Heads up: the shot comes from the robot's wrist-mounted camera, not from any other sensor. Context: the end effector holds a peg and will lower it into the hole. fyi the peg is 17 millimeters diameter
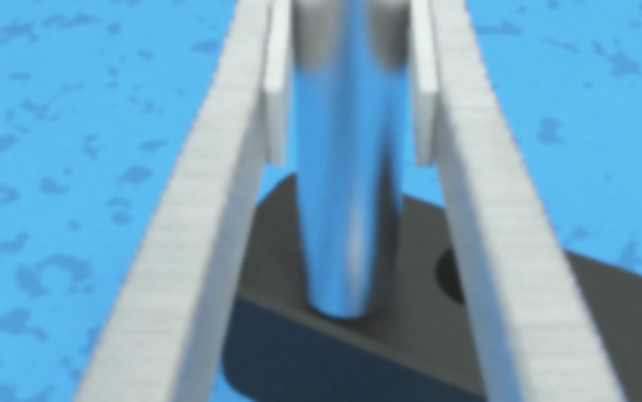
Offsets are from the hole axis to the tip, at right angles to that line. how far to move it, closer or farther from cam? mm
farther, 6 mm
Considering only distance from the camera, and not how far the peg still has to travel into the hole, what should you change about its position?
Move it farther from the camera
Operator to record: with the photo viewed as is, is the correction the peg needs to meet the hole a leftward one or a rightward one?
Rightward
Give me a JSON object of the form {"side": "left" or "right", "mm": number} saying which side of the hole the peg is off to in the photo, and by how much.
{"side": "left", "mm": 24}
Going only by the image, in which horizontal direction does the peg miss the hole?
Leftward
